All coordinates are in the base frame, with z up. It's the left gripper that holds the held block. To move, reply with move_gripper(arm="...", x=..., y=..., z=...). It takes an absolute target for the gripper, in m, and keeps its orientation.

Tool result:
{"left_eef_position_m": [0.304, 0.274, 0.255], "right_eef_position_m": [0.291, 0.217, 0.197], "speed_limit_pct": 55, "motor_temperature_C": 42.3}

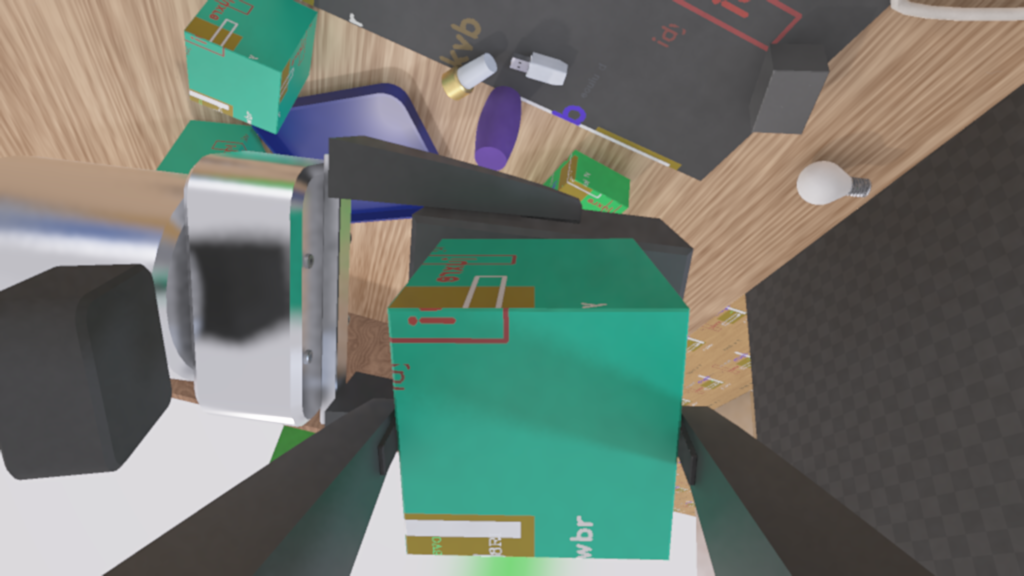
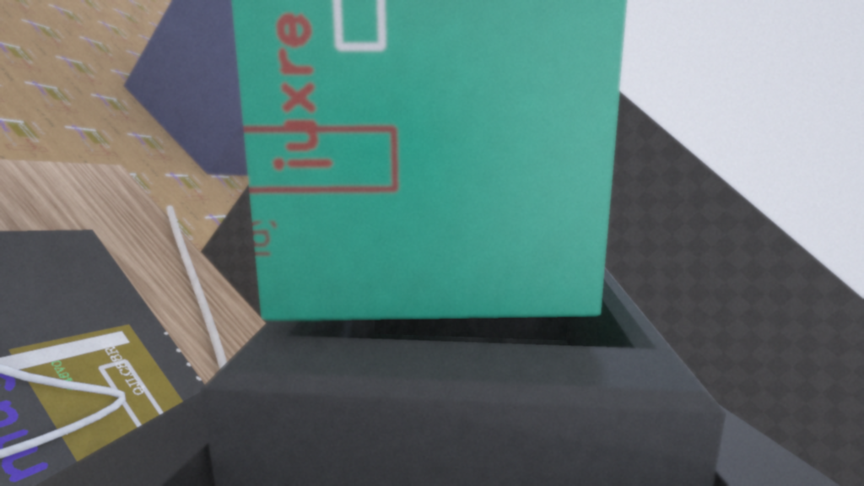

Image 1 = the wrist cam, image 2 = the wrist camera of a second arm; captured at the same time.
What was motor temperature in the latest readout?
42.3 C

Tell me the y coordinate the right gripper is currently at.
0.217
